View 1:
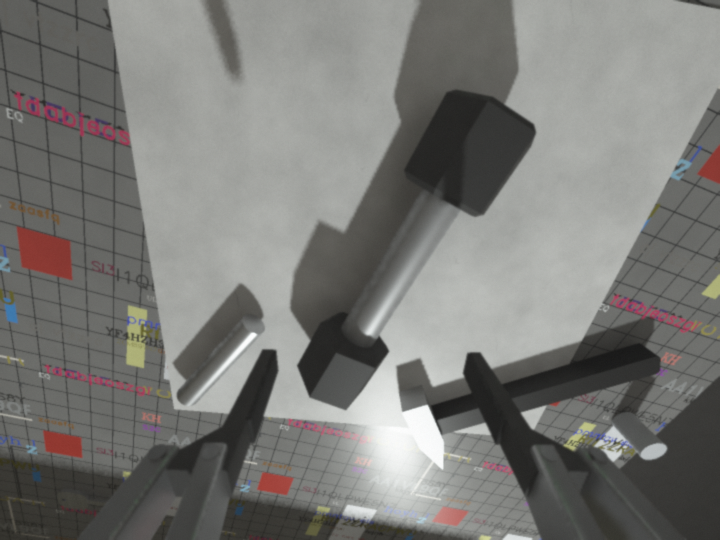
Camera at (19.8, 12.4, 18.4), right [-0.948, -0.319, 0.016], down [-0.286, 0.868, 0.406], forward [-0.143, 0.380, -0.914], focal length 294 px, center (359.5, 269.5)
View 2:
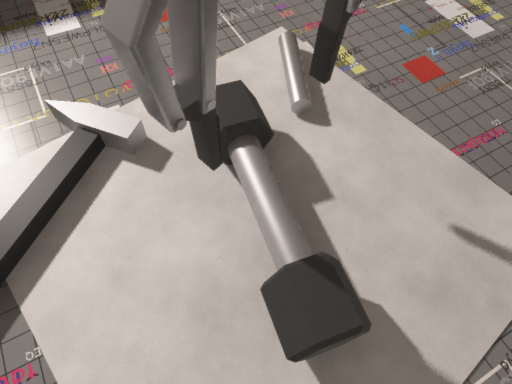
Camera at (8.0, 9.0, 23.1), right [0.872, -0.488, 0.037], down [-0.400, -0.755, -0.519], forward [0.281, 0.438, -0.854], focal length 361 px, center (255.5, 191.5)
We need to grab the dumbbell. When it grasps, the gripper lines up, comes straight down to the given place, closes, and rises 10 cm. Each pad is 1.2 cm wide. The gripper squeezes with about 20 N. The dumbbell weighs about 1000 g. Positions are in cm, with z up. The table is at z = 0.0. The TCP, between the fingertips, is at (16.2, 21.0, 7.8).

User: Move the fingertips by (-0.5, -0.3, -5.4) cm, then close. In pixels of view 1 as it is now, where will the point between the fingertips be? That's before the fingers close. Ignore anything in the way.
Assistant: (376, 299)

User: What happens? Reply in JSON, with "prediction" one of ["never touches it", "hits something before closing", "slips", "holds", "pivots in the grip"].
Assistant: {"prediction": "slips"}
